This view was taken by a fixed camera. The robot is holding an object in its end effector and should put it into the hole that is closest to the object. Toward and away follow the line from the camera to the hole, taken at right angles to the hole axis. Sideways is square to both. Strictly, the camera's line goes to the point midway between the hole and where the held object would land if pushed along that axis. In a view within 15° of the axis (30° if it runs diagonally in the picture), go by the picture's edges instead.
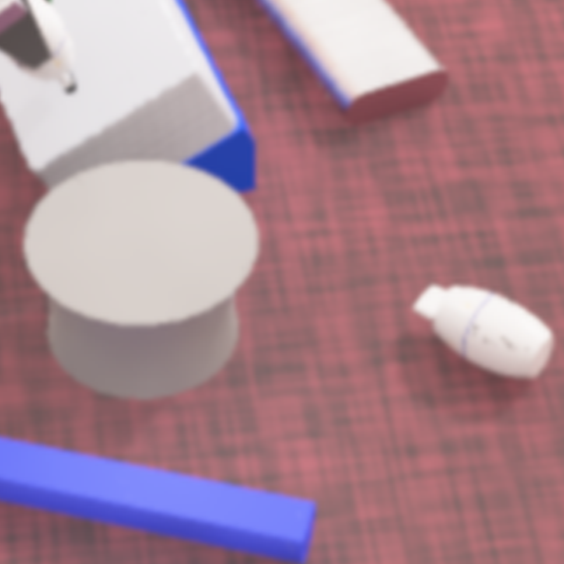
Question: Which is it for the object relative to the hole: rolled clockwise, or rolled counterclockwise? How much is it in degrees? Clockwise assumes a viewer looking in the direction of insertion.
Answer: Unclear from this view: somewhere between 23° clockwise and 10° counterclockwise. A closer look or another angle would help.
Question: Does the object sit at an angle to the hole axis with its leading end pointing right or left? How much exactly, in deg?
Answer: Unclear from this view: probably between 26° left and 4° right. A closer look or another angle would help.
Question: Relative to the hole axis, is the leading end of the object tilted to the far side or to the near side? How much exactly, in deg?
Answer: Unclear from this view: probably between 21° to the near side and 9° to the far side. A closer look or another angle would help.
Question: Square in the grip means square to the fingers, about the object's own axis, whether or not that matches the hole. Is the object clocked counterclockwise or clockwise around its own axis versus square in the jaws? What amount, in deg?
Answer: Hard to tell from this view: somewhere between 14° clockwise and 19° counterclockwise. I'd look again from closer, or from another side.
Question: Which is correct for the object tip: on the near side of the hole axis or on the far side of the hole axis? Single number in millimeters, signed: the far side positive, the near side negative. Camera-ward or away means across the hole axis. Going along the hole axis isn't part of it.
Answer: +0.1
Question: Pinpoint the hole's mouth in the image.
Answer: [67, 80]
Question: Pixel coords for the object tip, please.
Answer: [63, 76]
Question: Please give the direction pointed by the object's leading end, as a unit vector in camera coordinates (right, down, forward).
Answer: [0.37, 0.52, 0.77]
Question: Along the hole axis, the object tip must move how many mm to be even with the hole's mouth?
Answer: 1.9 mm
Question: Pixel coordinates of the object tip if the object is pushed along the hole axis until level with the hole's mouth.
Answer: [67, 80]
